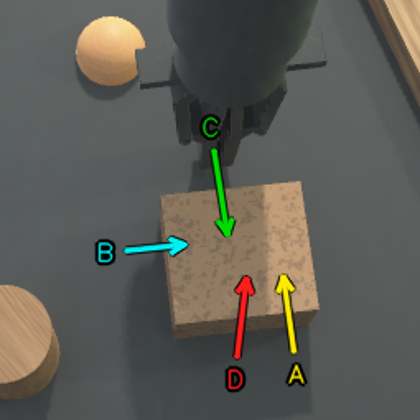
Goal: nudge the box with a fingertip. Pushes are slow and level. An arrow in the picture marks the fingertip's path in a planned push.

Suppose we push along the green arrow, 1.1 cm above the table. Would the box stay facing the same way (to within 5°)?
Yes
